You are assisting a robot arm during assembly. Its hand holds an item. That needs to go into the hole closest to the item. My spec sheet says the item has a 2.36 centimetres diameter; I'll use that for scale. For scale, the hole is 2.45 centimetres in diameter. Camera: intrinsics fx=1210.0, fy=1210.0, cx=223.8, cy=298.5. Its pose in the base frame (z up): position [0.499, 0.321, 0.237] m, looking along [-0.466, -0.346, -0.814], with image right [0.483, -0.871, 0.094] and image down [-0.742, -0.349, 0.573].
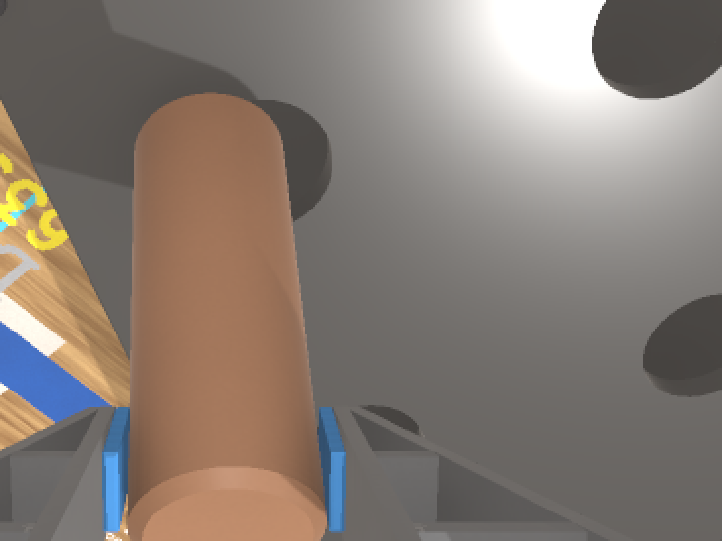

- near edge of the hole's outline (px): (245, 101)
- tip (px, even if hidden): (208, 147)
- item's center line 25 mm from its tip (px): (213, 256)
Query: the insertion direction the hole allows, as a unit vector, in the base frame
[0.00, 0.00, -1.00]
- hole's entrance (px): (258, 168)
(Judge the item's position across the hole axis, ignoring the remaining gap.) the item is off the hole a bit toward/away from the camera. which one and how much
toward, 6.8 mm
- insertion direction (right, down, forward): [-0.09, -0.57, 0.81]
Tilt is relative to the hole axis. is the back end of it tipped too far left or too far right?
left
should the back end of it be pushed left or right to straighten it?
right
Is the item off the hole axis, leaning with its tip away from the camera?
no
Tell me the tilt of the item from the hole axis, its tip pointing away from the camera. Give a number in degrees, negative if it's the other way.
-10
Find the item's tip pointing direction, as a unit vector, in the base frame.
[0.19, 0.04, -0.98]
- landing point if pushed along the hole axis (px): (207, 141)
